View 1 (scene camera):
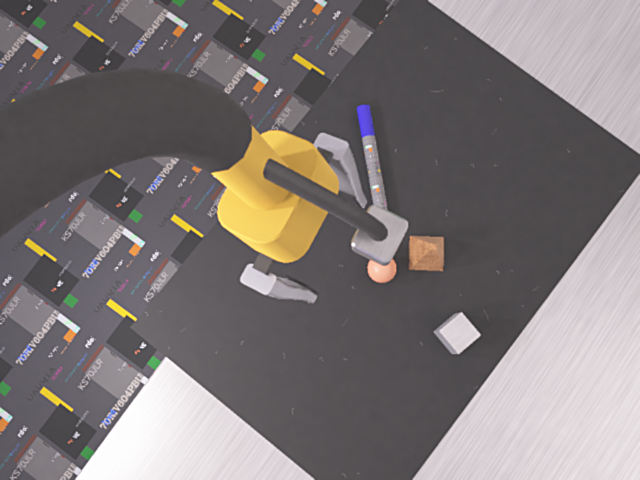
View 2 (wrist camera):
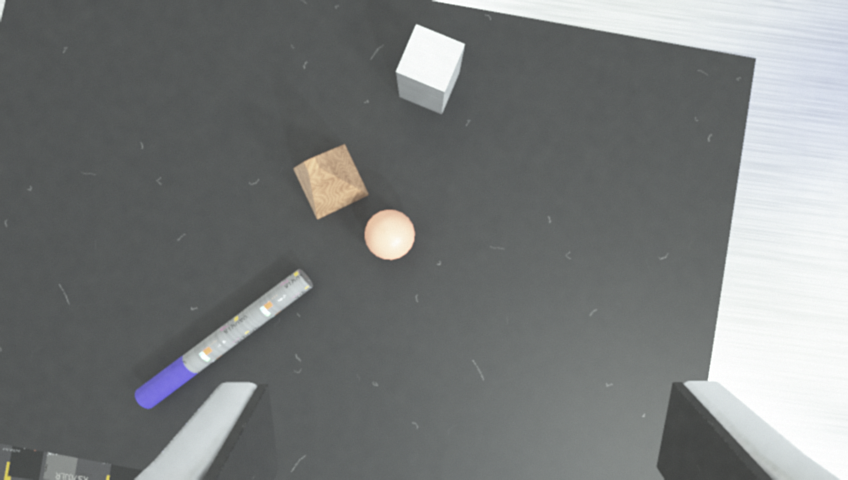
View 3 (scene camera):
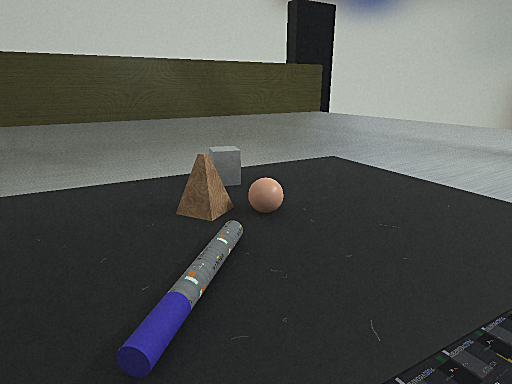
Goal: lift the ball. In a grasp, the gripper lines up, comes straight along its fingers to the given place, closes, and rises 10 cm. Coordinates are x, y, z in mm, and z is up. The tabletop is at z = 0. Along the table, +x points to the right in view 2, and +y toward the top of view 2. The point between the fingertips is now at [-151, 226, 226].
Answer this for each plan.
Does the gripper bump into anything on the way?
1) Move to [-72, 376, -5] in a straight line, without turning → Yes
